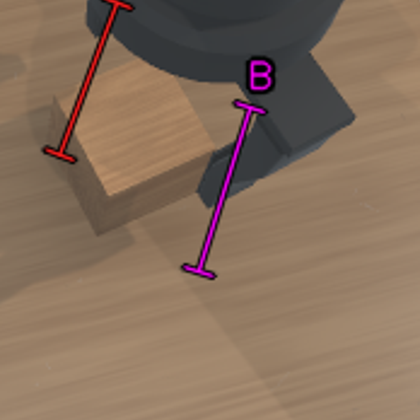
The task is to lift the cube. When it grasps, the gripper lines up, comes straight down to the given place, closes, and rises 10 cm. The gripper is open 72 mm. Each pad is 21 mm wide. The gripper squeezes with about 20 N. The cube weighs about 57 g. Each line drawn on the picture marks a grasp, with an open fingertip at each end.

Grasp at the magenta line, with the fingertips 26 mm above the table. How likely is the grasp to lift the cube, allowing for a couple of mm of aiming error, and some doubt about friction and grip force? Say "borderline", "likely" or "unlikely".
unlikely
